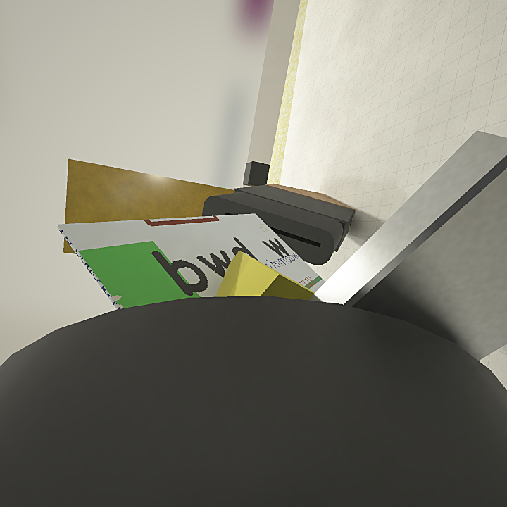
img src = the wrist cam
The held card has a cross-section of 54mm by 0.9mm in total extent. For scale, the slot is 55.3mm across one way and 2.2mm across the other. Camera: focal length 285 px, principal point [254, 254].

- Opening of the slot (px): [270, 229]
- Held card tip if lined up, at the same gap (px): [254, 236]
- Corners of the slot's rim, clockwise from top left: [226, 212], [320, 243], [319, 247], [225, 216]

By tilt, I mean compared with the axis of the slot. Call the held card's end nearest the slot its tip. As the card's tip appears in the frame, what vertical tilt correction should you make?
Tip tilted up

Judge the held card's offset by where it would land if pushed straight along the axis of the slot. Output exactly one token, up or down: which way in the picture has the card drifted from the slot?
down
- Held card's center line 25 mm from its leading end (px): [270, 263]

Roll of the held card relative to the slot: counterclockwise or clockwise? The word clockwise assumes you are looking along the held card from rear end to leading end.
Clockwise
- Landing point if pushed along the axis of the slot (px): [306, 243]
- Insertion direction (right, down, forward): [0.39, -0.25, 0.89]
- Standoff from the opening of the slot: 21.3 mm
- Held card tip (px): [295, 253]
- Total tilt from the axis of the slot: 9°
